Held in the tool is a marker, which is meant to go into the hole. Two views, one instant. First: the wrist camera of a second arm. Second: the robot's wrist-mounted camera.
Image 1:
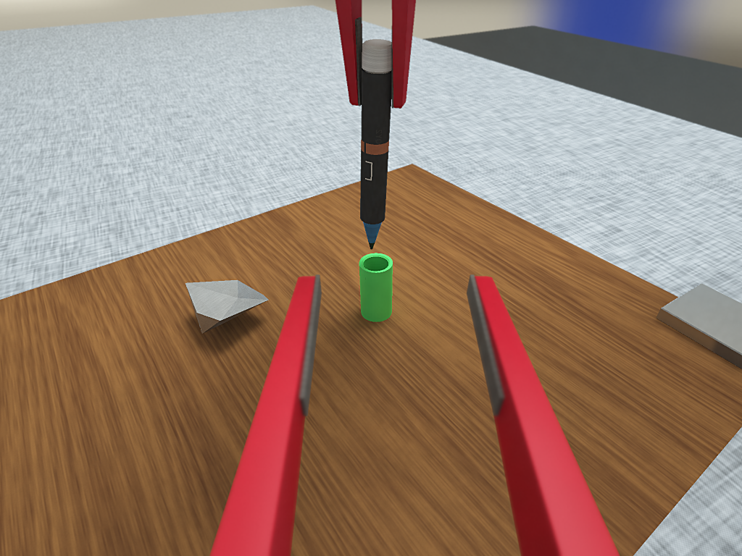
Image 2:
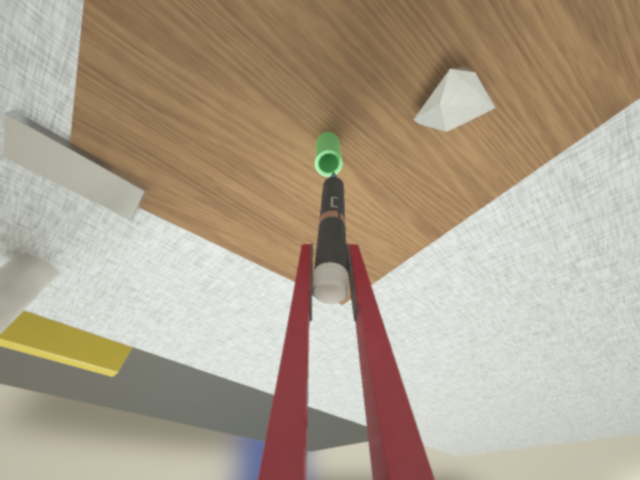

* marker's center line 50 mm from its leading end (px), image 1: (373, 175)
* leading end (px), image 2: (333, 172)
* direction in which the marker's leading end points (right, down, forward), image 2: [0.07, -0.64, 0.77]
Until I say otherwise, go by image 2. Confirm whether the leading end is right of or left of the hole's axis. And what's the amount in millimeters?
right, 3 mm
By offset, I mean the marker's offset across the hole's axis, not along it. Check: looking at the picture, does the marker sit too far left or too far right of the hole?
Too far right
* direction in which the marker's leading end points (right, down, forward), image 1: [-0.03, 0.76, 0.65]
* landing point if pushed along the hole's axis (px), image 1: (371, 258)
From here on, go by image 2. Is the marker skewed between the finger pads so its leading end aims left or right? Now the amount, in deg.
right, 4°
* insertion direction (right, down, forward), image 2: [0.01, -0.67, 0.75]
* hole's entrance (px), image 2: (328, 163)
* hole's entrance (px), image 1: (375, 262)
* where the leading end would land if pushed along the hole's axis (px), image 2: (333, 168)
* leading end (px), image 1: (371, 248)
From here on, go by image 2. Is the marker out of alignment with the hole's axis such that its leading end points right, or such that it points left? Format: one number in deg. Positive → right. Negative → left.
3
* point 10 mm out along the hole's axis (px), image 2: (329, 169)
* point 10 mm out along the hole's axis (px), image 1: (375, 249)
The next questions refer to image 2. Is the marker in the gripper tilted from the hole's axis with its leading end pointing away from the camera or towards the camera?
away
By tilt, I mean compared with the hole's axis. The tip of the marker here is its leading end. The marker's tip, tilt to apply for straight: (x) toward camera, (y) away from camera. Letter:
x
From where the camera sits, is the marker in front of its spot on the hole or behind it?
behind
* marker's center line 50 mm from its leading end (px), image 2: (332, 207)
